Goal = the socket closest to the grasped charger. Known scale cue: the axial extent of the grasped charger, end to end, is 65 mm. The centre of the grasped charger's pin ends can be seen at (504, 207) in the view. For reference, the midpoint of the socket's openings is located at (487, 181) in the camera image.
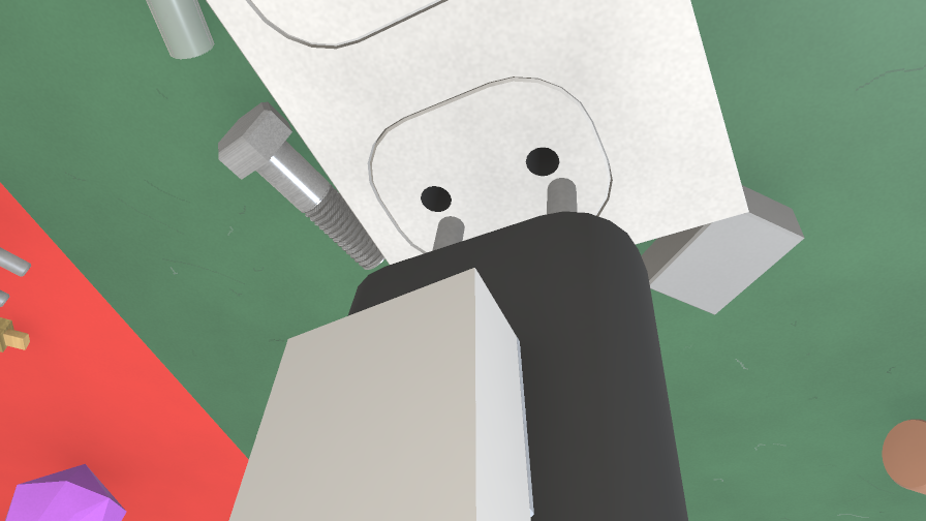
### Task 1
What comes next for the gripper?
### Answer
Shift the grasped charger 3.4 mm left and 1.8 mm towards the camera. Then guide it straight in.
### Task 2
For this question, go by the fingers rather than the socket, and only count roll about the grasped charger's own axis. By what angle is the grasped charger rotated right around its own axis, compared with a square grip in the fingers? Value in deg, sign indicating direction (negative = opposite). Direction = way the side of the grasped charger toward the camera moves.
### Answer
0
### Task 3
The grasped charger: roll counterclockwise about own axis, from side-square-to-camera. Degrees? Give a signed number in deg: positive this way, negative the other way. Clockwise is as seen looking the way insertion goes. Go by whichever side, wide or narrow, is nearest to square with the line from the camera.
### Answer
+29
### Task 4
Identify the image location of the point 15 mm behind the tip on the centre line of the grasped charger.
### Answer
(498, 268)
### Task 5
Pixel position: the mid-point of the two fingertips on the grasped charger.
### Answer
(475, 435)
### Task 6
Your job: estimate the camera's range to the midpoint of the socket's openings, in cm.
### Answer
10.7 cm
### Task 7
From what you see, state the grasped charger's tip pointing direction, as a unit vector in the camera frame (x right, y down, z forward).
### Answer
[0.11, -0.64, 0.76]
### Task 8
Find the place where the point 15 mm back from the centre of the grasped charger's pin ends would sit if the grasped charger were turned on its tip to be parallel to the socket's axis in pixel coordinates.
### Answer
(496, 268)
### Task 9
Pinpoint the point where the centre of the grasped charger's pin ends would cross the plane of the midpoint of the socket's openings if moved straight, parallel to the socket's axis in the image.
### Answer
(506, 193)
